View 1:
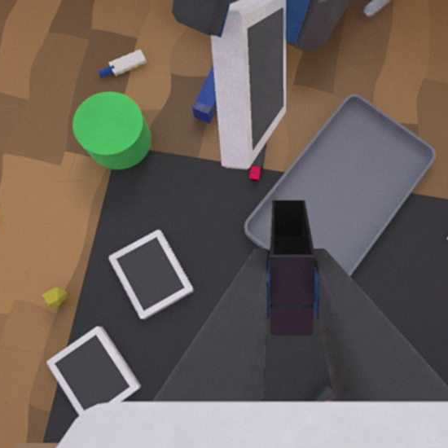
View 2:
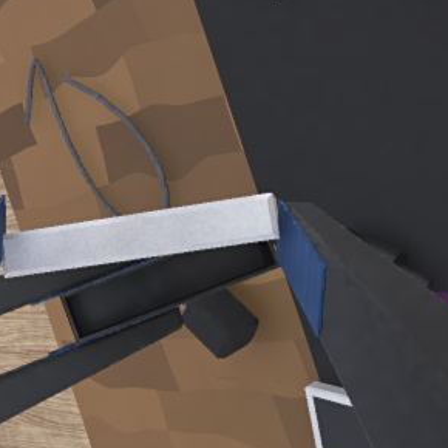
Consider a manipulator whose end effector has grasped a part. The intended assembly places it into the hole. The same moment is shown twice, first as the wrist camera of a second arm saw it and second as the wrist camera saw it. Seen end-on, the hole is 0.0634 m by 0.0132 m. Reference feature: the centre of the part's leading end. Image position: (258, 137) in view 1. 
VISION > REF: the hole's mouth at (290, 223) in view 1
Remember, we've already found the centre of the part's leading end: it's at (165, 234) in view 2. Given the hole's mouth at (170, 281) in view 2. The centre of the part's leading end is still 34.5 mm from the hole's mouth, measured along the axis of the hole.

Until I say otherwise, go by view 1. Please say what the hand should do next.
Tilt the part's tail end 11 degrees to the far side, pivoting on its leading end. Turn it 13 degrees counterclockwise, as seen from its tail end. Move the part 12.6 mm right and 1.6 mm to the near side. Then guide it straight in.

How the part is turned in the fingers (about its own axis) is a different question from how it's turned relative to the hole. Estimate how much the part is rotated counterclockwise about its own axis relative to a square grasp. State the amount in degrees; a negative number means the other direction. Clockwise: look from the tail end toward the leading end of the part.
10
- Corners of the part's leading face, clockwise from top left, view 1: (267, 113), (282, 114), (246, 169), (226, 167)
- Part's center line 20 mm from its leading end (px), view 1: (256, 85)
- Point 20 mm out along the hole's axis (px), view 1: (290, 175)
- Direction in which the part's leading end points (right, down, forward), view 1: [0.01, 0.84, 0.54]
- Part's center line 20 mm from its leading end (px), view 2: (153, 235)
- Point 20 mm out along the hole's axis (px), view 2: (174, 281)
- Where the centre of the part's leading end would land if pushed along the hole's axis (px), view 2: (159, 239)
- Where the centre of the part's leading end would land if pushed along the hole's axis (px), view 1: (259, 222)
